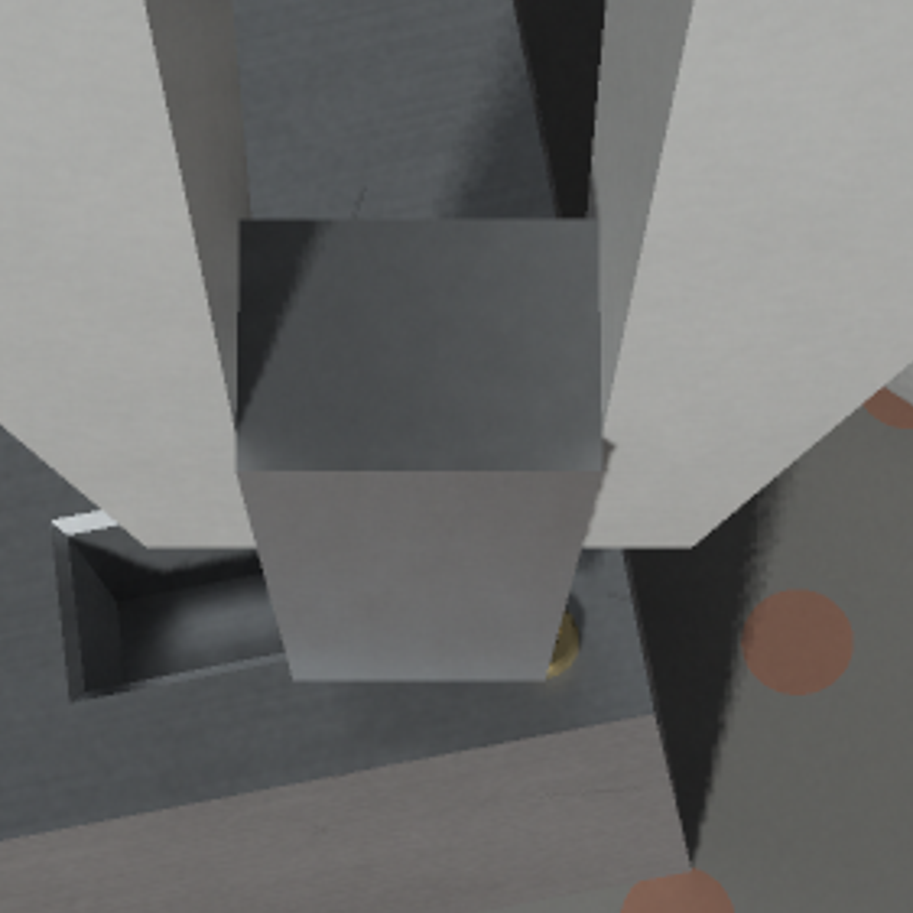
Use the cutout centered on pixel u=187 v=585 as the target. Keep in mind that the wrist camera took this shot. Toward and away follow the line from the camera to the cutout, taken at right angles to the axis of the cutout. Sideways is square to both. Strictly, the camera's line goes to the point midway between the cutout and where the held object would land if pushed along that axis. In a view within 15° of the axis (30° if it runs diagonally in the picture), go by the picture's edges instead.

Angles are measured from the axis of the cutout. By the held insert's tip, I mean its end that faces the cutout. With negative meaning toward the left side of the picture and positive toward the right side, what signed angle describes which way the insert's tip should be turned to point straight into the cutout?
+3°

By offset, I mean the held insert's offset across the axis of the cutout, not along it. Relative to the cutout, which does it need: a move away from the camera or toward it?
away

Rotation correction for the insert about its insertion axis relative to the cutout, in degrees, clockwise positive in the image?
-10

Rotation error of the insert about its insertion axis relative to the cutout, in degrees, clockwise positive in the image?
+10

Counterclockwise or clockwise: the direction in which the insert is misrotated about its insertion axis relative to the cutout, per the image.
clockwise

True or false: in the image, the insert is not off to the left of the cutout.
True

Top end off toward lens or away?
toward

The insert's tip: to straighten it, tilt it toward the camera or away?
Toward, by 12°.

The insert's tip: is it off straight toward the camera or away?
Away, by 12°.
